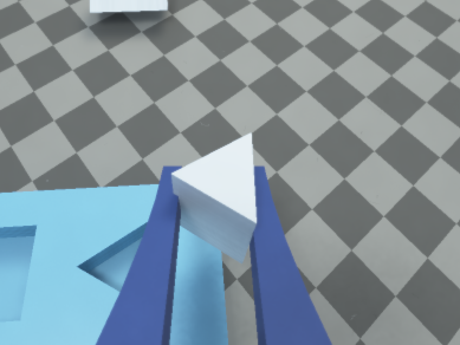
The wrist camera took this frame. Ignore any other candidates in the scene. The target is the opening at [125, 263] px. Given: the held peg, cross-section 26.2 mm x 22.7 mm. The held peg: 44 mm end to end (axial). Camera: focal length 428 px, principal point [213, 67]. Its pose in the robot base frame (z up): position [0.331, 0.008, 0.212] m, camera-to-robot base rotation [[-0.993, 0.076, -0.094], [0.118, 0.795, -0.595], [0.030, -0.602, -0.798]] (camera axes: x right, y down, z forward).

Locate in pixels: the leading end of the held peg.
[219, 224]
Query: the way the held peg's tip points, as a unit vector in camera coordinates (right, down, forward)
[-0.03, 0.60, 0.80]
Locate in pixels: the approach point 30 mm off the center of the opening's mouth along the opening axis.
[113, 241]
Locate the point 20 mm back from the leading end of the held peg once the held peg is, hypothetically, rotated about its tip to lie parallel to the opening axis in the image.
[222, 205]
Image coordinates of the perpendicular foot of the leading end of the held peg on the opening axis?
[117, 248]
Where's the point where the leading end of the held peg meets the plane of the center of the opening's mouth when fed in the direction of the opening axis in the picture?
[217, 241]
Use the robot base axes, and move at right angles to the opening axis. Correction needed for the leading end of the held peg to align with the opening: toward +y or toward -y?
+y
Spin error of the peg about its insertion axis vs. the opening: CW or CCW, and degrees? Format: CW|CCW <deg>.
CW 4
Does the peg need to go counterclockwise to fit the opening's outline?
Yes
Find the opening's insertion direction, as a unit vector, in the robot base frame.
[0.00, 0.00, -1.00]
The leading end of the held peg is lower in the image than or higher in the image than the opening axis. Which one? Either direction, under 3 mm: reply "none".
Higher
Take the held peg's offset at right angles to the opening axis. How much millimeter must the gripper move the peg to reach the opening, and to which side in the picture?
35.1 mm to the left
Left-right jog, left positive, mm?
35.1 mm
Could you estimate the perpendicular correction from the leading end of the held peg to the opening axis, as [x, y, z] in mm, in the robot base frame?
[35.9, 4.3, 0.0]
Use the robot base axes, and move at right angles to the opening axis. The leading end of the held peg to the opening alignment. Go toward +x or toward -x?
+x
